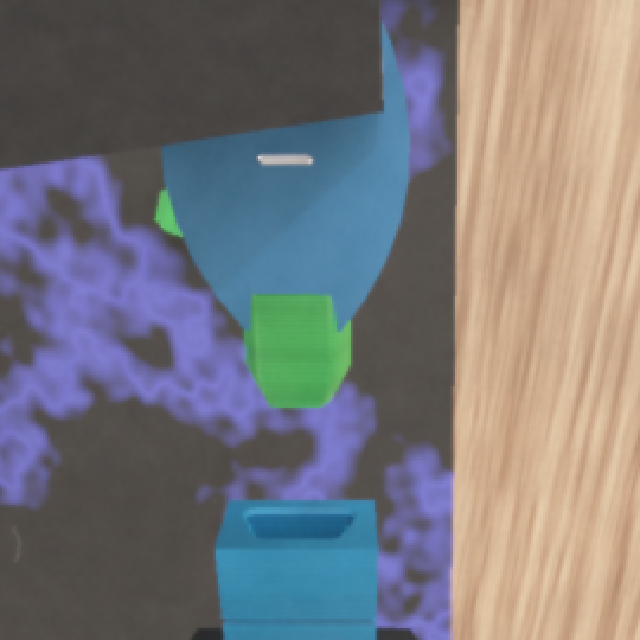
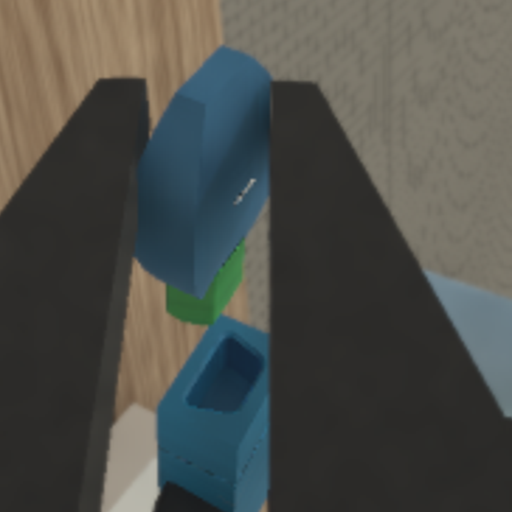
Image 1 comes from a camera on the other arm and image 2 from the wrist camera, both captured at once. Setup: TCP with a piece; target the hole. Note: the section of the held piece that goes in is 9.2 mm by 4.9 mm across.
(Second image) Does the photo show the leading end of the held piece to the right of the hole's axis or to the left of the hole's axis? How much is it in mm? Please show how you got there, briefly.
Tip at x=208, y=306, hole at x=227, y=375
Gap along the axis ≈ 10.4 mm
Pushed straight in, it lands at x=206, y=365
Its miss has a component of 21.5 px to the left
Scale that way ≈ 9.1 px/mm
Offset = 21.5 / 9.1 = 2.4 mm
Final answer: Left, 2.4 mm
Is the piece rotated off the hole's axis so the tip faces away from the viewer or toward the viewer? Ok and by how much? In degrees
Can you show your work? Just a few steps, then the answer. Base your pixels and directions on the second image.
Tip at x=208, y=306
30 mm back along its center line: x=213, y=81
If it were straight, that would be at x=213, y=81
The difference has a component of 0.0 px away from the viewer
At about 7.41 px/mm, that's 0.0 / 7.41 = 0.0 mm
Its rear end leans asin(0.0 / 30) = 0° that way
Final answer: 0°
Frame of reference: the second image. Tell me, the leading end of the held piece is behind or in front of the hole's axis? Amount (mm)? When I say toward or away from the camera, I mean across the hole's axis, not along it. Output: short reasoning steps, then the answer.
The second image: tip at x=208, y=306, hole at x=227, y=375
The first image: tip at x=297, y=401, hole at x=299, y=523
Let g be the gap along the axis, d the offset away from the second image's camera, and s the offset to the right in the second image
s ≈ -2.4 mm
In the second image it looks 6.8 mm out along the axis: 0.56 g + 0.83 d + 0.02 s = 6.8
In the first image it looks 10.5 mm out along the axis: 0.9 g + 0.17 d - 0.41 s = 10.5
Solving: g = 10.3 mm, d = 1.3 mm
Final answer: Behind, 1.3 mm
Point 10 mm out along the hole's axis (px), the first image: x=295, y=416
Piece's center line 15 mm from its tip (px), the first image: x=291, y=210
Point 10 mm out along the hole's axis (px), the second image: x=230, y=318
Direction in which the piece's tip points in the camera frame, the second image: [-0.05, 0.79, 0.61]
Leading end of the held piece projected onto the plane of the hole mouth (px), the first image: x=300, y=510
